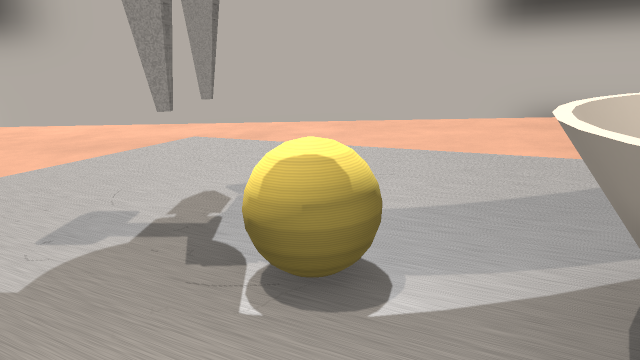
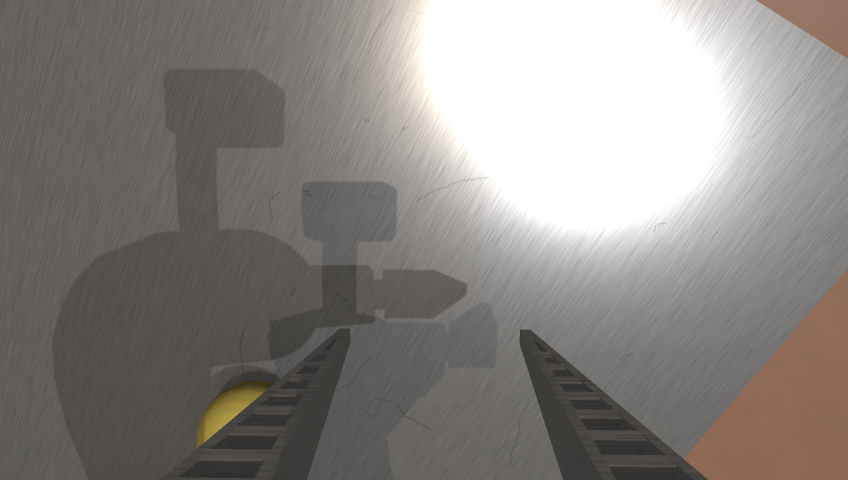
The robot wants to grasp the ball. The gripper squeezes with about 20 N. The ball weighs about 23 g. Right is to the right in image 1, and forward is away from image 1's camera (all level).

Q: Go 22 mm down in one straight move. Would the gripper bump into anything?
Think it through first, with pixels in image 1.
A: Path of the gripper's tip: (189, 104) to (194, 151)
Height above the table: 46 mm to 24 mm
Nothing is in the way.
Answer: No.
